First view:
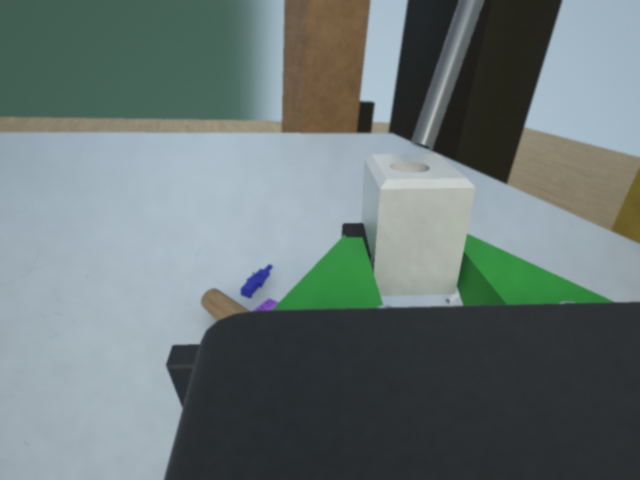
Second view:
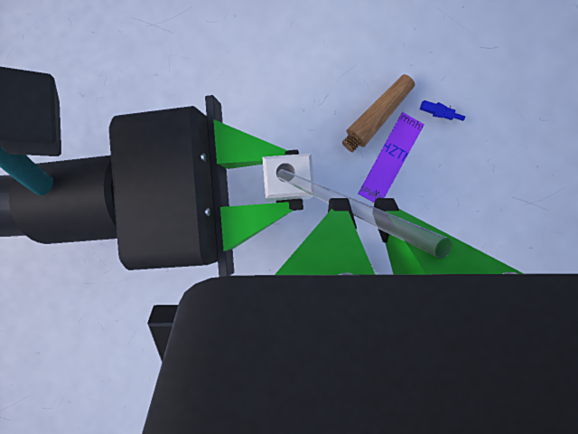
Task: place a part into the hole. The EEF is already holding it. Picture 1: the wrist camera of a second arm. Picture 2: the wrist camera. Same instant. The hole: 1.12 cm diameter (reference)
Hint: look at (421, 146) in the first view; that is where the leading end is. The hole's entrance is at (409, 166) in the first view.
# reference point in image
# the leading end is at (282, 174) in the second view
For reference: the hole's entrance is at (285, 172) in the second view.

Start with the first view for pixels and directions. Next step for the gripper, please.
Swing the part's tail end 12.5° to the left and 23.7° nearer to the camera, pivoting on its leading end. Shift the part 2.5 mm to the left. Then push it straight in.
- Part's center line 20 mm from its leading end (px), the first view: (446, 71)
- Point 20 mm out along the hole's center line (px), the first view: (417, 90)
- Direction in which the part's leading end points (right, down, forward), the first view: [-0.30, 0.94, 0.13]
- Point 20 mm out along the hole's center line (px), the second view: (286, 166)
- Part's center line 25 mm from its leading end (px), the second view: (299, 182)
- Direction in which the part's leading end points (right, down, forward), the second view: [-0.37, -0.29, 0.88]
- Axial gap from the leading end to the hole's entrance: 6.4 mm
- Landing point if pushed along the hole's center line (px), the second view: (281, 176)
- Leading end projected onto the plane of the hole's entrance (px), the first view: (418, 169)
